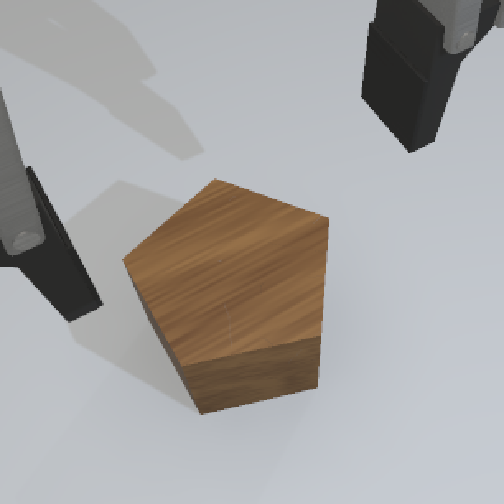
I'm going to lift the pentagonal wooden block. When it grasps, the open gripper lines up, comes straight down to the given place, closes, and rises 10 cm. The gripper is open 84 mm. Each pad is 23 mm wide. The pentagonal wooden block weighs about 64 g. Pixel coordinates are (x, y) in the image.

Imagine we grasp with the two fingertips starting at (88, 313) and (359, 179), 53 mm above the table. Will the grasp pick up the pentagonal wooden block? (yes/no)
no
